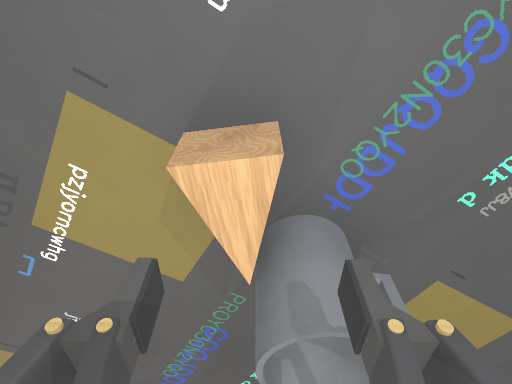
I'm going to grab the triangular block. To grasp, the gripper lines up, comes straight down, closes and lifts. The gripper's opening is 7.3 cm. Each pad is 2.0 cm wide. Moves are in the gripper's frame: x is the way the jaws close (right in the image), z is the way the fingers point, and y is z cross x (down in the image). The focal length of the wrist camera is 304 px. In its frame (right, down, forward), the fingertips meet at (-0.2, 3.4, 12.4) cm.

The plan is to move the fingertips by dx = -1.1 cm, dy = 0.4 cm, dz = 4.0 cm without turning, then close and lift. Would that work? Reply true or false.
false
